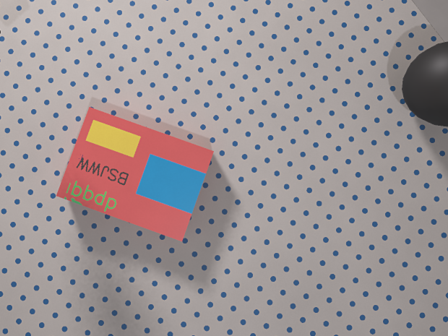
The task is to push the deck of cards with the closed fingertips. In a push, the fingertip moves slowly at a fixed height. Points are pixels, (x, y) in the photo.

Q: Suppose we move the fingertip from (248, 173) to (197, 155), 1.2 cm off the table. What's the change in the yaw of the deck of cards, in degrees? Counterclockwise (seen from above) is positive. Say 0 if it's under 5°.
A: 11
